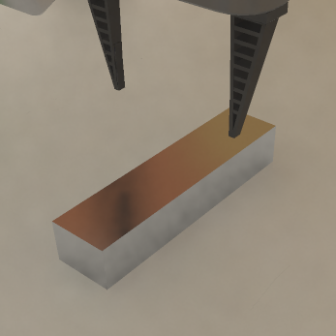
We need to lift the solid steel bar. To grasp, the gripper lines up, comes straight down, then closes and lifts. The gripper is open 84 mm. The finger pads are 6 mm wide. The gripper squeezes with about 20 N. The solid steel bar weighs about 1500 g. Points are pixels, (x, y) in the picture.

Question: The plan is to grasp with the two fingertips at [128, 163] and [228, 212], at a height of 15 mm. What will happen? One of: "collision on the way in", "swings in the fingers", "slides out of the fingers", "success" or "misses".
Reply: success
